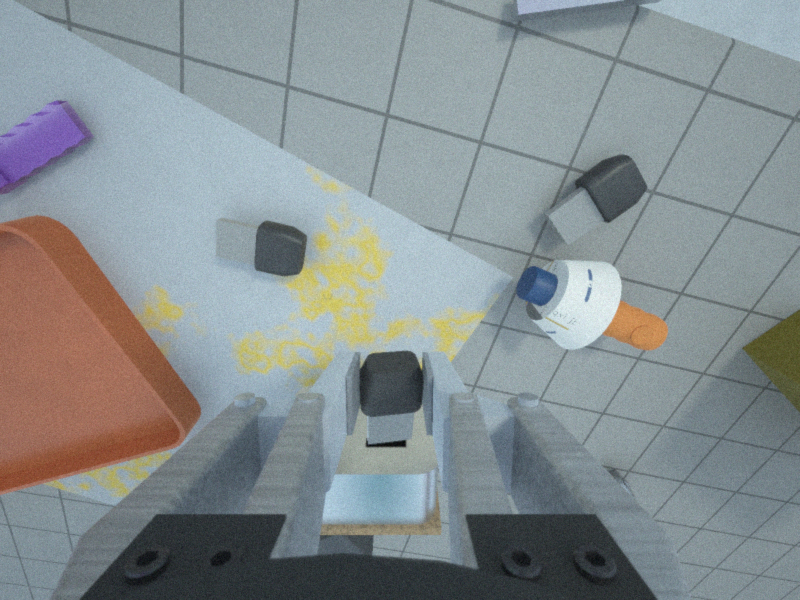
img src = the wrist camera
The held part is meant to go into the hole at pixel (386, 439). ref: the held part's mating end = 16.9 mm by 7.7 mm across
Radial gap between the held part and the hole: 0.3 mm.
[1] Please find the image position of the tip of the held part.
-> (388, 433)
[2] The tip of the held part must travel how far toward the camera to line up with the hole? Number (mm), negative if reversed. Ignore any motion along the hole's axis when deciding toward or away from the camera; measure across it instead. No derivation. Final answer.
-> -10.7
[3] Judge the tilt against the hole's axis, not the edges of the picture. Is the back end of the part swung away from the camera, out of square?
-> No
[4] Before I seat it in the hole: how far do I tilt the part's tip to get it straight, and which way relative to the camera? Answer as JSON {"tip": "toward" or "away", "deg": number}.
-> {"tip": "toward", "deg": 5}
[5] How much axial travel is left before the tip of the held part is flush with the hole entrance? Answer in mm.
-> 14.5 mm
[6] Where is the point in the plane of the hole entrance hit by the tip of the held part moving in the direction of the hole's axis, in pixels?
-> (389, 460)
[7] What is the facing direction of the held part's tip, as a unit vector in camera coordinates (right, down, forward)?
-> [-0.05, 0.86, 0.51]
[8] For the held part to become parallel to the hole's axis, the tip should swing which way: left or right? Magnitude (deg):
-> 3° right
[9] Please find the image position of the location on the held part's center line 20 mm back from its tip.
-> (390, 396)
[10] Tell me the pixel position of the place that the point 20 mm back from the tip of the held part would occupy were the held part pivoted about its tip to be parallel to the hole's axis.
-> (387, 393)
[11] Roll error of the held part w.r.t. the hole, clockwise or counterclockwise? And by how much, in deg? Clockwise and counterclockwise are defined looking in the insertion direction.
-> 10° counterclockwise
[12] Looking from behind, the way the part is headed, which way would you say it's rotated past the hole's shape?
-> Counterclockwise.
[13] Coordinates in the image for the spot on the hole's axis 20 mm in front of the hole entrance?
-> (385, 404)
